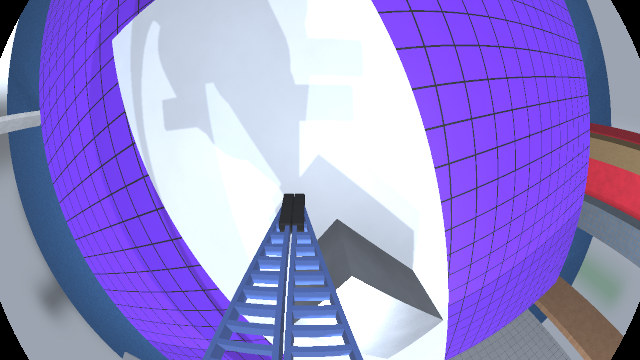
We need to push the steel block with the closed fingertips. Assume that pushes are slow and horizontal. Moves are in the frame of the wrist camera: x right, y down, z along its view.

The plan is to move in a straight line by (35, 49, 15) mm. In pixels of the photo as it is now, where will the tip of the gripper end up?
(343, 259)

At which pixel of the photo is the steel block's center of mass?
(365, 296)

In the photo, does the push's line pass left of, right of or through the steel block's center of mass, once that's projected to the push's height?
Through it

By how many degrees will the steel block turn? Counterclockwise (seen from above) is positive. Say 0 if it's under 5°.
0

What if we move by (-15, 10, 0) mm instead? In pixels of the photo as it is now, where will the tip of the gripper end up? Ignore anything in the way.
(273, 212)

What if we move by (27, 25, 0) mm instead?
(334, 234)

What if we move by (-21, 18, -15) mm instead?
(258, 228)

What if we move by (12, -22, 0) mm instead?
(312, 165)
